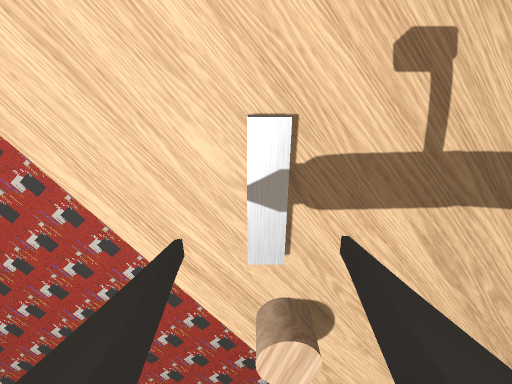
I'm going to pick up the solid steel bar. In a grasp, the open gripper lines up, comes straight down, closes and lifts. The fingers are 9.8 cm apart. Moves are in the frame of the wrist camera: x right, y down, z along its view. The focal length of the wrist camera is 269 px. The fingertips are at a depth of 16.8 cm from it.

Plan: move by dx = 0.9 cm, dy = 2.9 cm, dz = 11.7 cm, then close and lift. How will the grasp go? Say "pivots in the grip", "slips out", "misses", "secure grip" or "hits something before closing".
pivots in the grip

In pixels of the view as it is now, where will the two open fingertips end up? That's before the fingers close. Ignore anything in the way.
(221, 252) and (313, 250)

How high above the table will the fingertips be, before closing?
0.7 cm

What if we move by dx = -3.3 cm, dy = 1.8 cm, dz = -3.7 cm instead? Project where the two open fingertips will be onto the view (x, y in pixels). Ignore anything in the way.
(94, 299) and (295, 296)

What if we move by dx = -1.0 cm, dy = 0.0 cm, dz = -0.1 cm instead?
(167, 247) and (325, 244)
